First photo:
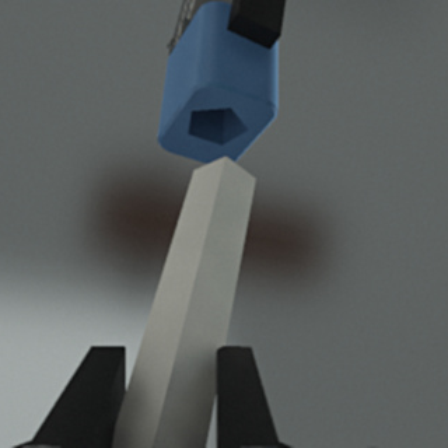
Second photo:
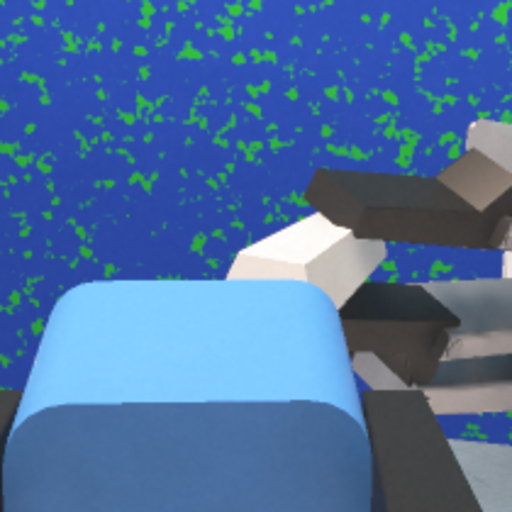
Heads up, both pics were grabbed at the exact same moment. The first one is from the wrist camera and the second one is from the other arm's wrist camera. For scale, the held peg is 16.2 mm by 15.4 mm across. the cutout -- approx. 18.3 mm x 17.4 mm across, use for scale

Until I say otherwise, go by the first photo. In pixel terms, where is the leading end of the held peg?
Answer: [224, 182]
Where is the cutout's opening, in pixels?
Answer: [216, 126]
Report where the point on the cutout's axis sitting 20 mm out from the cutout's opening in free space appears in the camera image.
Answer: [212, 184]
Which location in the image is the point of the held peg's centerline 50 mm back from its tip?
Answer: [187, 335]
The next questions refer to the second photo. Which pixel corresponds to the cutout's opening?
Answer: [207, 381]
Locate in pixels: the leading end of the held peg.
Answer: [264, 305]
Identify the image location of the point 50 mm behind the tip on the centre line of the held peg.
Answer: [317, 264]
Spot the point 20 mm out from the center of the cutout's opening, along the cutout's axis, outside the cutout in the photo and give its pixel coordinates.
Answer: [208, 317]
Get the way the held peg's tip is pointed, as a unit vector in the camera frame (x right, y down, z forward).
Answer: [-0.20, -0.13, -0.97]
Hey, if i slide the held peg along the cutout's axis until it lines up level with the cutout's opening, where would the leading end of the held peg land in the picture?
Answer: [271, 381]
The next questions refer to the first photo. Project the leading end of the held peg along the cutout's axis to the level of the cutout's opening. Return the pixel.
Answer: [228, 110]
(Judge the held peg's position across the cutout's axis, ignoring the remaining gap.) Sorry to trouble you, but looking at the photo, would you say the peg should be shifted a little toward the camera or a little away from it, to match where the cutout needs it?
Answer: away
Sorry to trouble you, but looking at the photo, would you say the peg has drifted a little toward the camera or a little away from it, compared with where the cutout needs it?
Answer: toward
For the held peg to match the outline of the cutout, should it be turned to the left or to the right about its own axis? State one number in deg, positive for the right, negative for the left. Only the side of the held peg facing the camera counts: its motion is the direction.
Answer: 25
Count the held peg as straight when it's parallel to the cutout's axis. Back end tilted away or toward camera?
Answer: toward
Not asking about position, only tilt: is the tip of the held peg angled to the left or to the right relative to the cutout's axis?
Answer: Right
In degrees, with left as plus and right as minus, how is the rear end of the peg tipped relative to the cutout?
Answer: +7°
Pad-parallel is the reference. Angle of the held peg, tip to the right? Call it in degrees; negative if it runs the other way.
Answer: 9
